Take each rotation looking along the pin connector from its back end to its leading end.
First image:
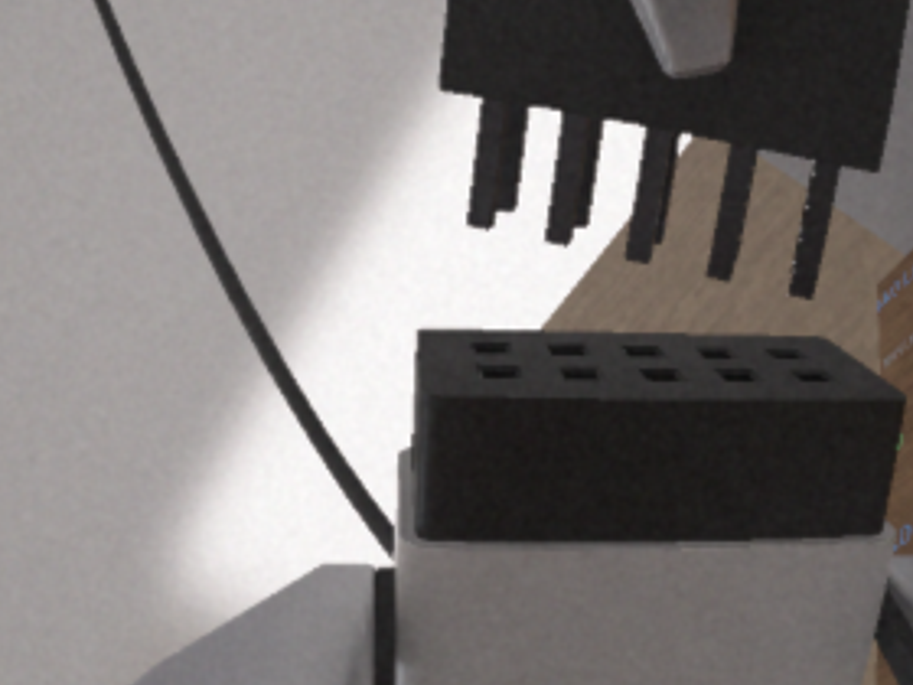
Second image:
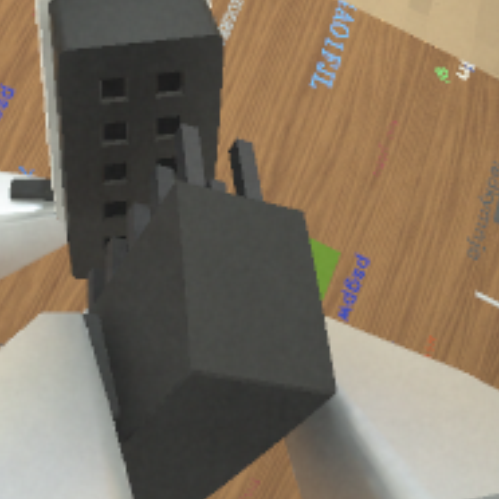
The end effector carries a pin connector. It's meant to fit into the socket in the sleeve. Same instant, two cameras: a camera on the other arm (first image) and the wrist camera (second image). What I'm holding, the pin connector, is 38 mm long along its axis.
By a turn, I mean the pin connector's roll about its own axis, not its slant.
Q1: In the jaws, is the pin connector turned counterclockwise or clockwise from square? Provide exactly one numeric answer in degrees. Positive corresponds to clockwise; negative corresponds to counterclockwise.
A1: 14
